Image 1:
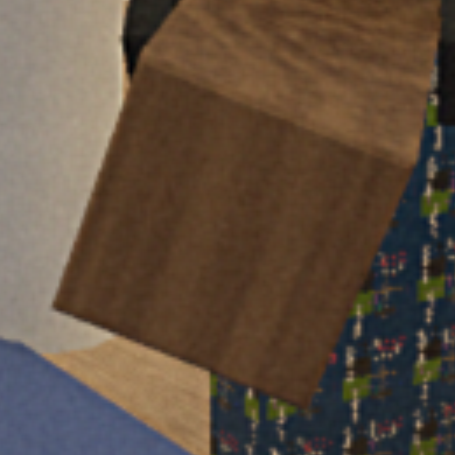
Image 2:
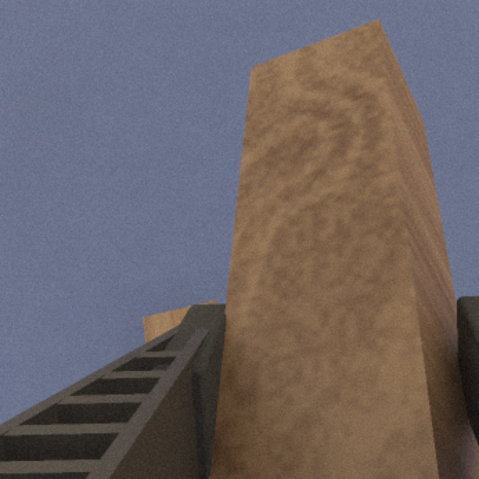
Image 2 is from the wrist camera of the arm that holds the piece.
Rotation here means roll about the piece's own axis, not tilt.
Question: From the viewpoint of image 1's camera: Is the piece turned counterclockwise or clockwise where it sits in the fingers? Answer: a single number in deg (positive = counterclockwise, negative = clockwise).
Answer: -21

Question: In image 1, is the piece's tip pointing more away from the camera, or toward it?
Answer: toward

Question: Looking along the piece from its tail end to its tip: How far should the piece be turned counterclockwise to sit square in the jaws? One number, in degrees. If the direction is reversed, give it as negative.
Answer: -21

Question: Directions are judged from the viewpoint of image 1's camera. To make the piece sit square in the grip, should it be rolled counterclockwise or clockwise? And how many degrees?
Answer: 21° counterclockwise
